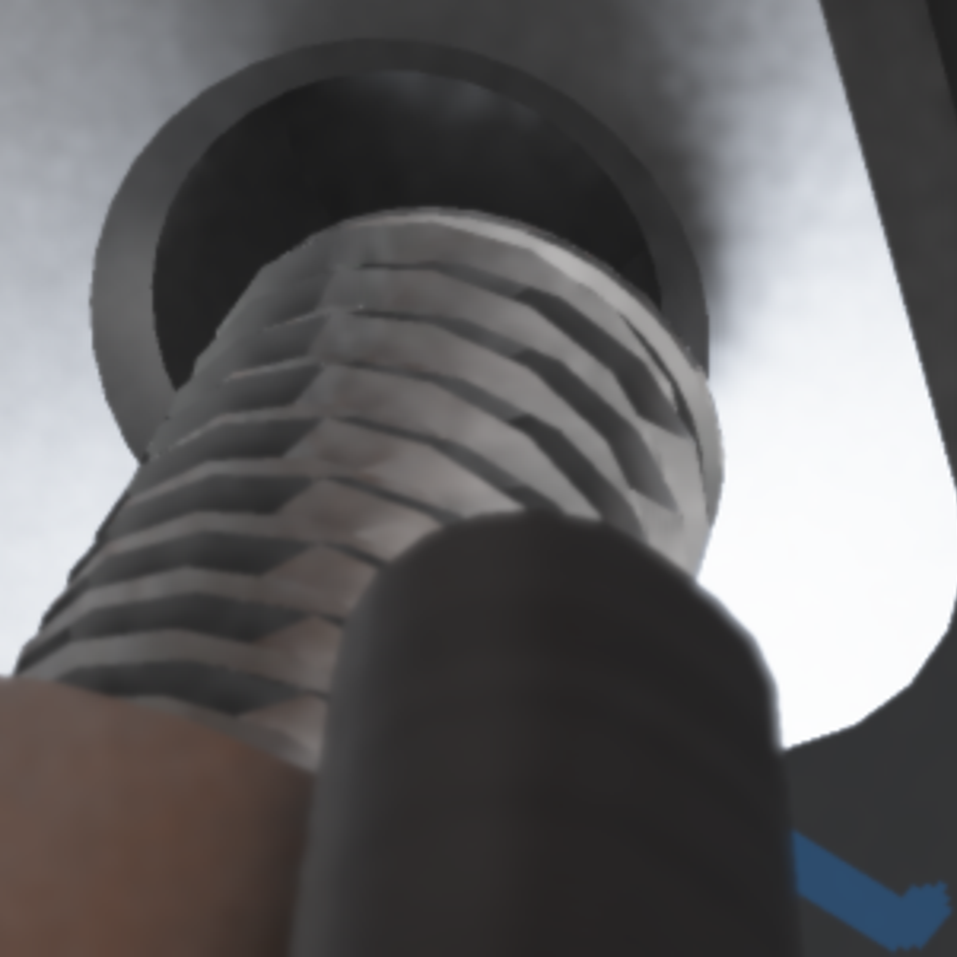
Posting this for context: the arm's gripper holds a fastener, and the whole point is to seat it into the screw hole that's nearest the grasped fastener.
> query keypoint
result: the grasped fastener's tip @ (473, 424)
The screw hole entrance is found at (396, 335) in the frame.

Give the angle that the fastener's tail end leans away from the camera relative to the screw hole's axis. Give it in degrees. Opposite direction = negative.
11
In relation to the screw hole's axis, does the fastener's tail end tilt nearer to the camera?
No
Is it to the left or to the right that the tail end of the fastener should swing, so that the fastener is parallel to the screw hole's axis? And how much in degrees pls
4° right
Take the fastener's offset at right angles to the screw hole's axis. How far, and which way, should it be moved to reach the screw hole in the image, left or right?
3.9 mm left
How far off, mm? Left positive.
-3.9 mm
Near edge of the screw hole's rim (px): (480, 107)
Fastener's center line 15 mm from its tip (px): (351, 676)
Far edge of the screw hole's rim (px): (316, 552)
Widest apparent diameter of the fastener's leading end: 489 px
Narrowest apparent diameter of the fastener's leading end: 386 px
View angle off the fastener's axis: 38°
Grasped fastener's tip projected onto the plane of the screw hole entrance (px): (496, 358)
